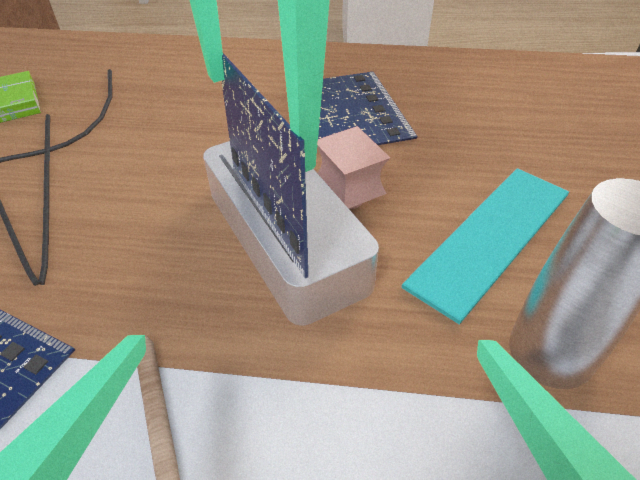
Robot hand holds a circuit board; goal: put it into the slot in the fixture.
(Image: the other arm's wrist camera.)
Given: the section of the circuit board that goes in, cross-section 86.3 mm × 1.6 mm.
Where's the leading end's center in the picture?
(266, 218)
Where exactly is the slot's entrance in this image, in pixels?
(253, 202)
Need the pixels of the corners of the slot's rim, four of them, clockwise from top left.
(219, 156), (223, 155), (296, 258), (291, 260)
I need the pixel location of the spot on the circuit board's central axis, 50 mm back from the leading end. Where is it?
(257, 118)
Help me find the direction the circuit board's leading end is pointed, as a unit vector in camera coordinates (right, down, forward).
[0.01, 0.75, 0.66]
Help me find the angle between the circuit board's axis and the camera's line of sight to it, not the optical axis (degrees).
51.7°
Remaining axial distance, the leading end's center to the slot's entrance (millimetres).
3.8 mm
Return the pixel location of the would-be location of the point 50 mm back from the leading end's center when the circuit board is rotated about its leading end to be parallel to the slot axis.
(255, 124)
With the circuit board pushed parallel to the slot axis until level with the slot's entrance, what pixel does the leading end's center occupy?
(267, 224)
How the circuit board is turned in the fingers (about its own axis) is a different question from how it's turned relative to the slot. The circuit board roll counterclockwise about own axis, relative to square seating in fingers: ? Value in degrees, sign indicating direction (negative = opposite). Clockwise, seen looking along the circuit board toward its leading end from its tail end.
-5.8
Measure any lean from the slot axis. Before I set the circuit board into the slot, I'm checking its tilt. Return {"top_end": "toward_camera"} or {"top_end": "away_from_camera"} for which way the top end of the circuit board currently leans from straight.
{"top_end": "away_from_camera"}
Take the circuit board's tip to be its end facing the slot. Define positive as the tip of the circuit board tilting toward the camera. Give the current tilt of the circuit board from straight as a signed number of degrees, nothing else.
5.4
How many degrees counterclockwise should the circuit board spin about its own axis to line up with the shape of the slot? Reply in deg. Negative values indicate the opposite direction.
+3.0
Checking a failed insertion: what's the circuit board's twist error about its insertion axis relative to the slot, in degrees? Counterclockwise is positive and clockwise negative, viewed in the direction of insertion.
-3.0°
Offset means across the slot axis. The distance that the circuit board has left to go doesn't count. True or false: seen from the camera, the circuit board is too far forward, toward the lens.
True
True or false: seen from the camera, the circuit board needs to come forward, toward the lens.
False
